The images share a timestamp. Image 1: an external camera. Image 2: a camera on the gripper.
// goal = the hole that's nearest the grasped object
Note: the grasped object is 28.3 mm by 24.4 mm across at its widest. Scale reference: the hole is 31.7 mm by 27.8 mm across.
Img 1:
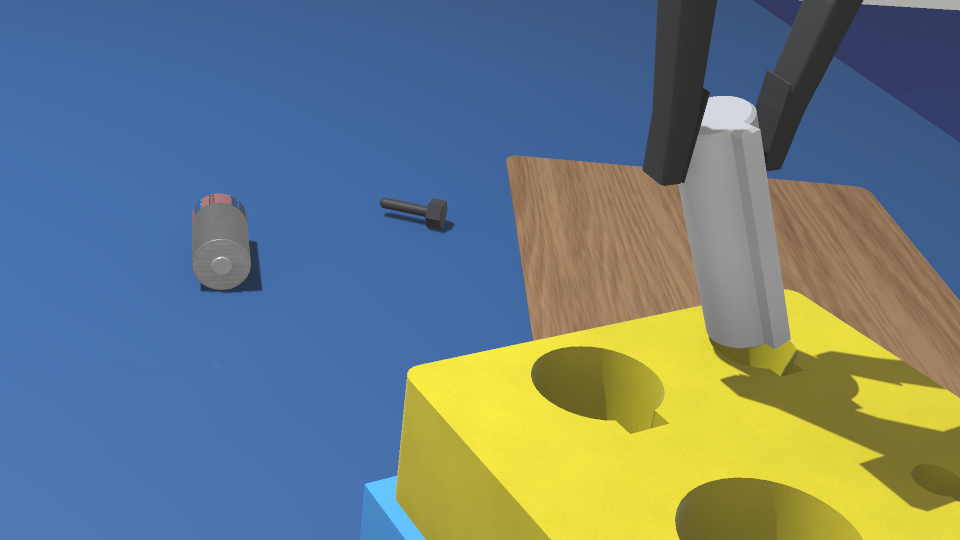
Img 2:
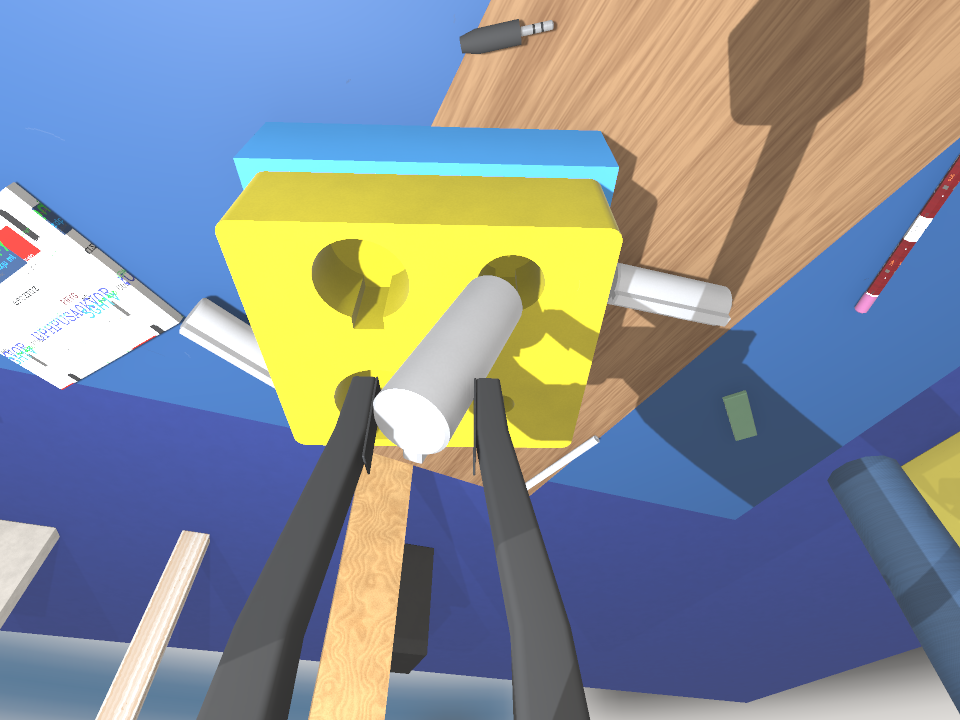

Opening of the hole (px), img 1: [752, 344]
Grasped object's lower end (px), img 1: [746, 325]
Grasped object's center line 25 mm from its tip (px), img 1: [735, 258]
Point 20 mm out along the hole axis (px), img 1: [767, 288]
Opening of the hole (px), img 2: [510, 284]
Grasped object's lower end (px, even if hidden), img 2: [493, 302]
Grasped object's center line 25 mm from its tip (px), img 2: [470, 335]
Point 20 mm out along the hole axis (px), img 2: [513, 315]
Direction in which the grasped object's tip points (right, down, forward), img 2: [0.35, -0.56, 0.75]
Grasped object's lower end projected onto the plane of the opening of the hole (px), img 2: [492, 288]
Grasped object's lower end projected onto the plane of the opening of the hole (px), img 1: [740, 351]
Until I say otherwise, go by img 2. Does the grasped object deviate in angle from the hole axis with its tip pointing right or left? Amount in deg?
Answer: 19.9 deg right
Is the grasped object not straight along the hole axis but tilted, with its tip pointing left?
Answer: No
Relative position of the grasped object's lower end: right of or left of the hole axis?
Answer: Left
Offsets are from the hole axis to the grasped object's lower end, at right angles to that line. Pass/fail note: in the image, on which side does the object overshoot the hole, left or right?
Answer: Left
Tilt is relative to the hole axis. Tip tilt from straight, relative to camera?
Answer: 8.6° away from the camera.
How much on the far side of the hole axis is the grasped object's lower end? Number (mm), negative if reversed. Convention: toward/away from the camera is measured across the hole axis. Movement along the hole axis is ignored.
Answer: 1.2
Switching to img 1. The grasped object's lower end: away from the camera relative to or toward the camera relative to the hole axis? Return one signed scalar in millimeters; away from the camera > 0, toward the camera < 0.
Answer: -6.7
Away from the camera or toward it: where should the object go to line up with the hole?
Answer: Away from it
